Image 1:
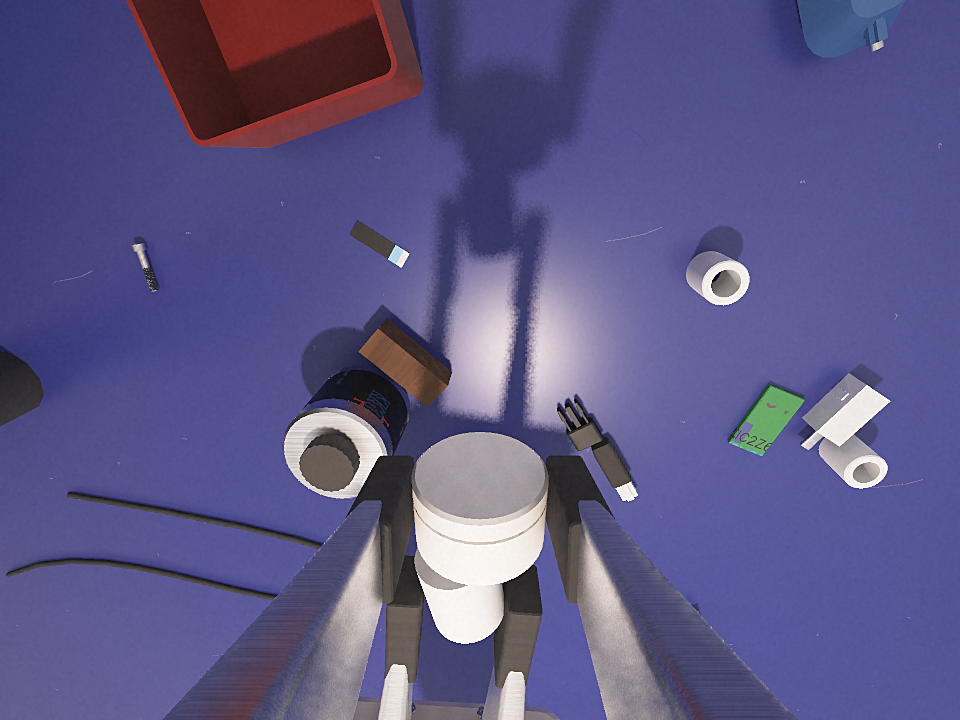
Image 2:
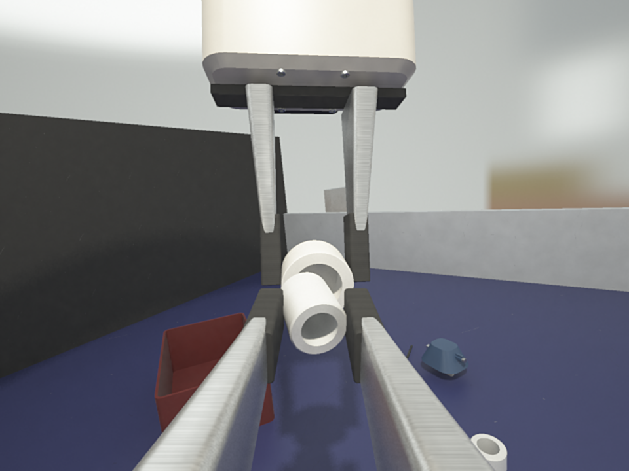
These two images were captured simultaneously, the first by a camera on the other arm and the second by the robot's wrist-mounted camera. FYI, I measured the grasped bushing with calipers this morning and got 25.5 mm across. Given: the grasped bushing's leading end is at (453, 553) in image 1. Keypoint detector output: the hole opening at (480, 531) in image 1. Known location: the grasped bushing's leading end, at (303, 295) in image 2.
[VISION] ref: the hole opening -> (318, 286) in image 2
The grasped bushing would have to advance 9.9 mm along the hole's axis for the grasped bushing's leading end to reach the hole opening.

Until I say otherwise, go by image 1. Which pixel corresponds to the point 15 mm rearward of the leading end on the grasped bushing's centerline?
(462, 581)
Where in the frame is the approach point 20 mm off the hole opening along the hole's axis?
(480, 575)
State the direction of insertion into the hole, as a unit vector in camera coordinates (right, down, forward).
[0.00, -0.89, -0.47]
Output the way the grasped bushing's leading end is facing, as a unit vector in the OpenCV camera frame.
[-0.16, -0.84, -0.51]
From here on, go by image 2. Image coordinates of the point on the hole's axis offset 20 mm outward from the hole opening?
(322, 303)
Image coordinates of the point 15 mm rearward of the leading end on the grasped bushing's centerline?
(311, 311)
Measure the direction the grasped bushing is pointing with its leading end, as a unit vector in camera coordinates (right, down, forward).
[-0.25, -0.30, 0.92]
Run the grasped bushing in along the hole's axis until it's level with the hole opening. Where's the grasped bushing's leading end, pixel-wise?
(302, 287)
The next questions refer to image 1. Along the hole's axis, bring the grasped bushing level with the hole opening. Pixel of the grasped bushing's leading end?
(453, 530)
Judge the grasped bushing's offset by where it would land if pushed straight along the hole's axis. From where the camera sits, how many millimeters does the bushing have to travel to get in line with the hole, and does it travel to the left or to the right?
8.3 mm, to the right
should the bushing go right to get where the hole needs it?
yes
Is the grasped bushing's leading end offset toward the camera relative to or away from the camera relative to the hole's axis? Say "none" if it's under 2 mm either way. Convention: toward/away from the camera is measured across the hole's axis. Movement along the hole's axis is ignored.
none
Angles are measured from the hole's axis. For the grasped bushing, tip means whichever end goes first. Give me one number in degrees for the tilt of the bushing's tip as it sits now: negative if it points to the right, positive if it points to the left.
+9°
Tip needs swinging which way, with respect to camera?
Away from the camera.
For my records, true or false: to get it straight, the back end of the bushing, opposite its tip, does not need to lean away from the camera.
True
